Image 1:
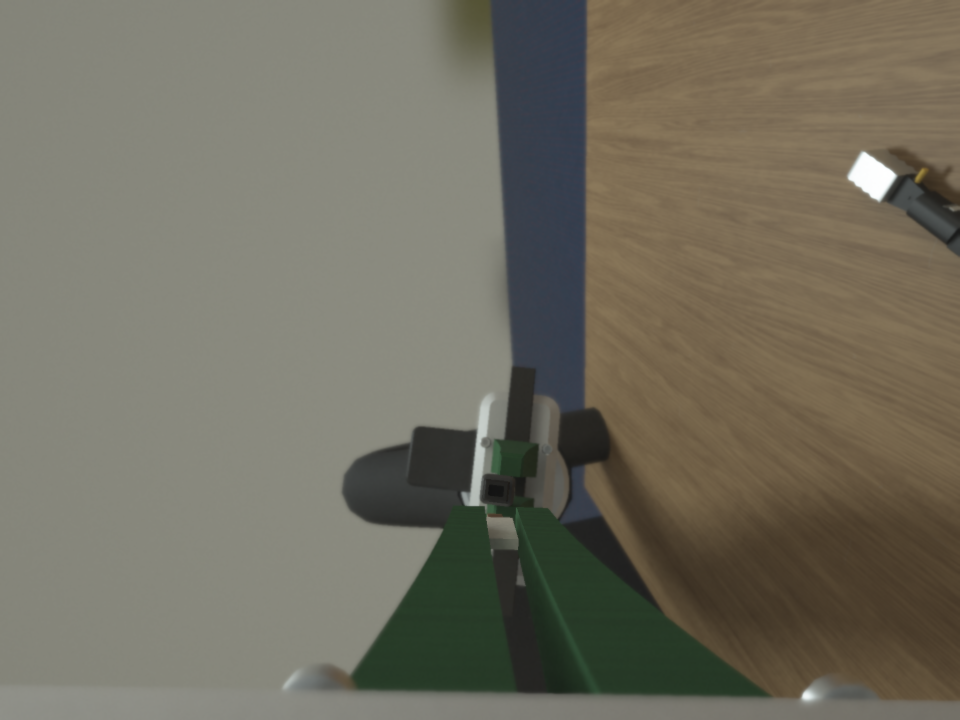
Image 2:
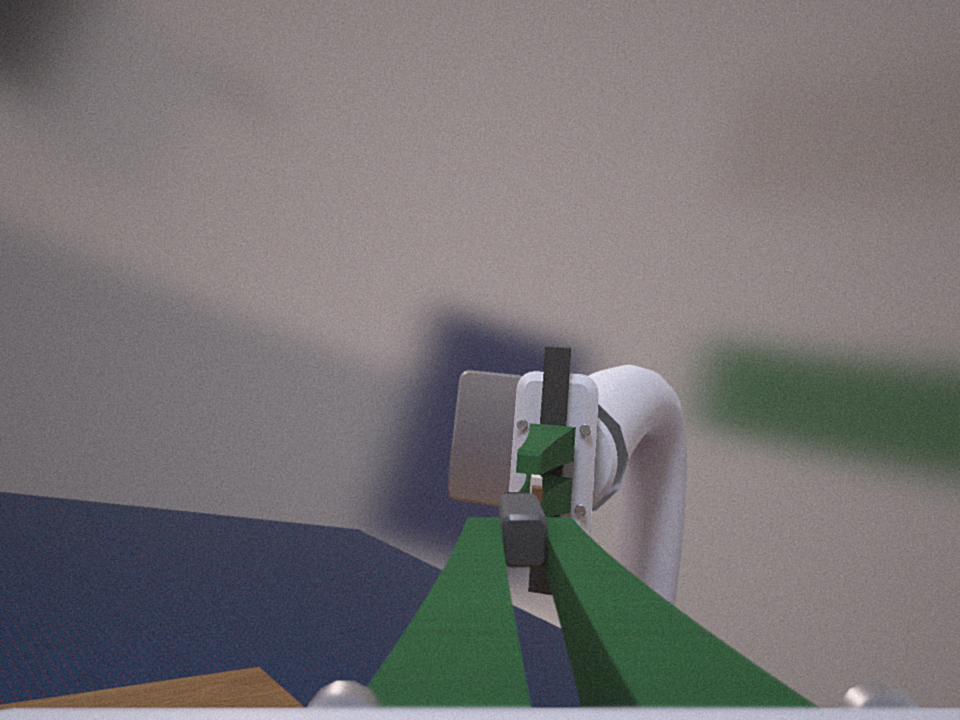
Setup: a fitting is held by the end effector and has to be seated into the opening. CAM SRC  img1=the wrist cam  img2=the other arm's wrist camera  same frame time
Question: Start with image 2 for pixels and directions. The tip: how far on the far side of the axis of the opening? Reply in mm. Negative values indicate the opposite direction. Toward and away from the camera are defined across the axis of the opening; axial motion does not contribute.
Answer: 2.8

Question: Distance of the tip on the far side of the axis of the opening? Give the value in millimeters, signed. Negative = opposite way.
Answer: 2.8

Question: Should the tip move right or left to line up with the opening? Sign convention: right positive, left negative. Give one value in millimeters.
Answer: -5.6

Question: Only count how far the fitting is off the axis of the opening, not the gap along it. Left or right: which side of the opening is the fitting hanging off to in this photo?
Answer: right

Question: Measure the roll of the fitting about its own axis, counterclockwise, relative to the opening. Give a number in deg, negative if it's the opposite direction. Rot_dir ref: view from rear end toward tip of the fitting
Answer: 5

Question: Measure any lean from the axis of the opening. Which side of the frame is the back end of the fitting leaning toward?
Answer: Right

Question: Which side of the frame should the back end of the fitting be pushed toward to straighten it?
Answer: Left

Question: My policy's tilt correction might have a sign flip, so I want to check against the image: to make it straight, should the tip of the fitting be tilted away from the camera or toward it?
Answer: The tip should be tilted away from the camera.

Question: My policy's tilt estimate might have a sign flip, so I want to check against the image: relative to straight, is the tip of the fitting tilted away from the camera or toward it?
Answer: The tip is tilted toward the camera.

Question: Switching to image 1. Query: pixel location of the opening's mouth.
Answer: [496, 490]

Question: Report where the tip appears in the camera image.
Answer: [494, 518]

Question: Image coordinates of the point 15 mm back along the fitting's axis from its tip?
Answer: [498, 530]

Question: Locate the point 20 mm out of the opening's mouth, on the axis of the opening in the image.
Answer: [492, 493]

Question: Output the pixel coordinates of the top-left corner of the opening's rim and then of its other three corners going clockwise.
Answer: [489, 484], [504, 486], [503, 497], [487, 495]

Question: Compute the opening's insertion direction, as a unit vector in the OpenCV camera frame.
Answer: [0.08, 0.21, 0.97]

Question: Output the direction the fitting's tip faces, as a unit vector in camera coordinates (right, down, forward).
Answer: [-0.03, 0.13, 0.99]

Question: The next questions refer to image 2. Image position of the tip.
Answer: [537, 495]

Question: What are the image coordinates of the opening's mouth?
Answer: [516, 506]

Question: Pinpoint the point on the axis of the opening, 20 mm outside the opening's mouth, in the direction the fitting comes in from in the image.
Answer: [511, 485]

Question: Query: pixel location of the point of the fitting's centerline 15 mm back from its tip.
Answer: [535, 488]

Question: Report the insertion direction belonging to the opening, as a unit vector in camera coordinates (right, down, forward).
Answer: [0.00, 0.00, -1.00]

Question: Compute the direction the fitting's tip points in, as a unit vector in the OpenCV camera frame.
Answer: [-0.07, -0.11, -0.99]

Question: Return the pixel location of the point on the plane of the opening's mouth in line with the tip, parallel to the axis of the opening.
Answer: [543, 509]

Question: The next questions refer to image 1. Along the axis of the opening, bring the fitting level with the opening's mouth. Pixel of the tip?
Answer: [496, 514]

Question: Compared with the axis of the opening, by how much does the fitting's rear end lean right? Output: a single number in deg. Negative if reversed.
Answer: 6

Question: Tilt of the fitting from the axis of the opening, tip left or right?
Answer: left
